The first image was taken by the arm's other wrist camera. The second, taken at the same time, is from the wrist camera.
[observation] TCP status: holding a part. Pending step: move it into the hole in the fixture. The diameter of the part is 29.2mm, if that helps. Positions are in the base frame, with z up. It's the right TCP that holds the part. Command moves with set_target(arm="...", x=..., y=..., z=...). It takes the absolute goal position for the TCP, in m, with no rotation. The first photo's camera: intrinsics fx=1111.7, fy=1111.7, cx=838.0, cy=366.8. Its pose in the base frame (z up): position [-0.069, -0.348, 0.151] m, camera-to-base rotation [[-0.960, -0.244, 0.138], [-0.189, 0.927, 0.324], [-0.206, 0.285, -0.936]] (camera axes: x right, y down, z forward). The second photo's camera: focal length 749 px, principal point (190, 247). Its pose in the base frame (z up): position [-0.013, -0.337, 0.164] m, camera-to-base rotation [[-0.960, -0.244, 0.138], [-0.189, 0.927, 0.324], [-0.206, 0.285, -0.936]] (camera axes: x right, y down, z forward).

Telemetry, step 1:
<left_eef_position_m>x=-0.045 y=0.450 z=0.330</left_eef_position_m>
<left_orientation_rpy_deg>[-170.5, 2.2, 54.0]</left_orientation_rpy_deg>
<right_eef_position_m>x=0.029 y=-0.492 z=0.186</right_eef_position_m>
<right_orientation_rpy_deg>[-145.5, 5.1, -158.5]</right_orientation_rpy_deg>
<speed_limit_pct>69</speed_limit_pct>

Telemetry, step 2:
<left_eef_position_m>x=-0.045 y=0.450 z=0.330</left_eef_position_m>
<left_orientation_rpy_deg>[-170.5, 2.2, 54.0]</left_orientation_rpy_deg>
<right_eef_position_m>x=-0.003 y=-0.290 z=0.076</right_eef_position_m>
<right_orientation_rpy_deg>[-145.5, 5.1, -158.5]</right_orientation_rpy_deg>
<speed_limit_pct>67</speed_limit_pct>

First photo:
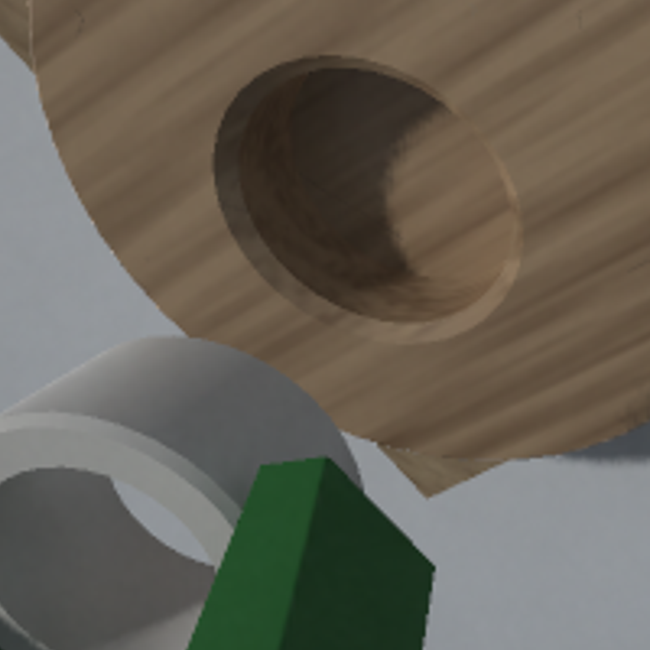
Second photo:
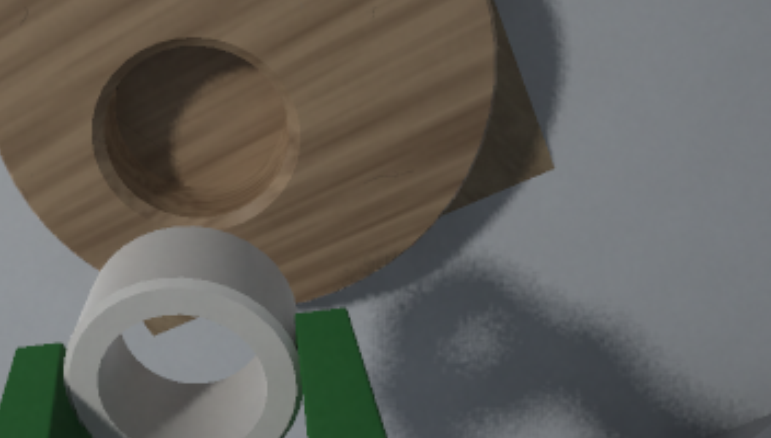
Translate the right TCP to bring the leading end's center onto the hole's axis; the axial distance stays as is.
set_target(arm="right", x=0.000, y=-0.297, z=0.078)
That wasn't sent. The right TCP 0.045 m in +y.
set_target(arm="right", x=-0.003, y=-0.245, z=0.076)
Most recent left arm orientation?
[-170.5, 2.2, 54.0]
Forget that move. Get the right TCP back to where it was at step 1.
set_target(arm="right", x=0.029, y=-0.492, z=0.186)
